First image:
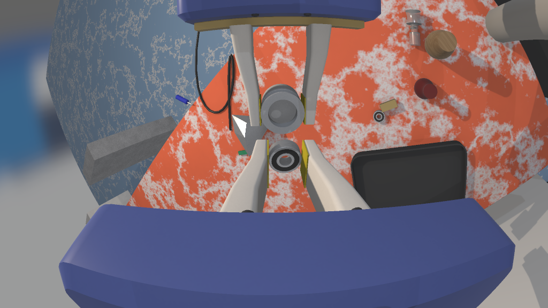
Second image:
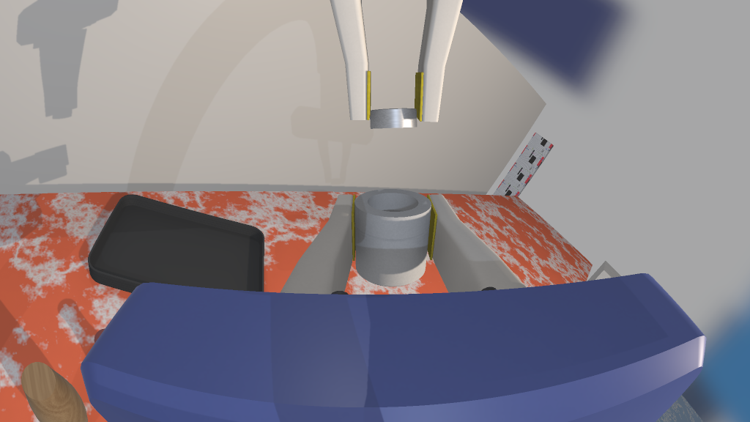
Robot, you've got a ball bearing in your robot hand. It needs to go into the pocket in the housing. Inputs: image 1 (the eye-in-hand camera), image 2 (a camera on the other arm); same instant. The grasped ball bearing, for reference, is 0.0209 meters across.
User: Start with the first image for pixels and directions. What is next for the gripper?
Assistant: Swing the ball bearing's tail end 9 deg closer to the camera, pivoting on its leading end. Shift the ball bearing 3.2 mm right and 17.2 mm closer to the camera. Then push it straight in.
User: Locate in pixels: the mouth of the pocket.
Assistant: (282, 113)
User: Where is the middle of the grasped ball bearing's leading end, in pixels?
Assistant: (284, 152)
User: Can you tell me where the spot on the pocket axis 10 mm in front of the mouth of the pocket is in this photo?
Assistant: (283, 118)
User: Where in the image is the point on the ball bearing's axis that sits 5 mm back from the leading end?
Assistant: (284, 157)
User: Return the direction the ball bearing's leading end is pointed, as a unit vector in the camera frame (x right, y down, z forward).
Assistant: [-0.08, -0.59, 0.80]
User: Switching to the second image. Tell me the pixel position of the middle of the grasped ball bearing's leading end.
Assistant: (393, 127)
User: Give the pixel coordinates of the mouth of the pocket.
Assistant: (393, 201)
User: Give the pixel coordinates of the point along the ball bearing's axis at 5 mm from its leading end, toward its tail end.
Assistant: (393, 116)
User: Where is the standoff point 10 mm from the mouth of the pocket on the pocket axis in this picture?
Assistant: (393, 179)
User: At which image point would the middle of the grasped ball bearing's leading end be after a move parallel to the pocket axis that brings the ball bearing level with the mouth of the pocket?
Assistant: (392, 188)
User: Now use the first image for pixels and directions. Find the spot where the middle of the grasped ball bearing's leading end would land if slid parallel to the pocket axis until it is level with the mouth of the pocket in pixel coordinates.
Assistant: (281, 135)
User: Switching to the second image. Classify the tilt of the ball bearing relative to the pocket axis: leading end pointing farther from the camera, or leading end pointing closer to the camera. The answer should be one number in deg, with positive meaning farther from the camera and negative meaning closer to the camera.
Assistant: -8
